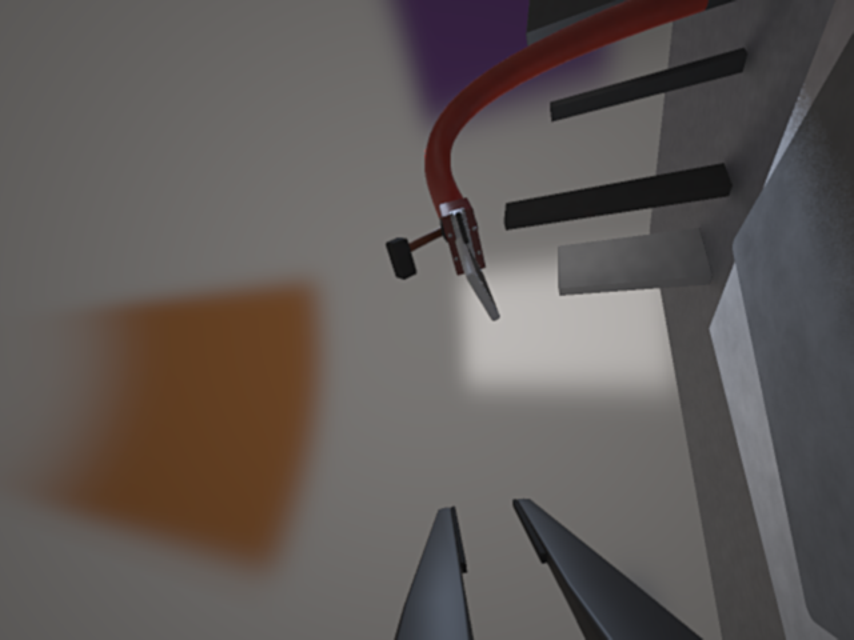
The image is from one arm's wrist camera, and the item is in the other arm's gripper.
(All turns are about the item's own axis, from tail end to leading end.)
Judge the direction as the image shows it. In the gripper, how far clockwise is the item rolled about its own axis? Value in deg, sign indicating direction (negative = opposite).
-15
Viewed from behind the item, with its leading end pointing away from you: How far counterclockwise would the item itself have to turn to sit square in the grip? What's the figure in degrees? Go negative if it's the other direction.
+15
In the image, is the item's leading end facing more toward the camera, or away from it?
Toward
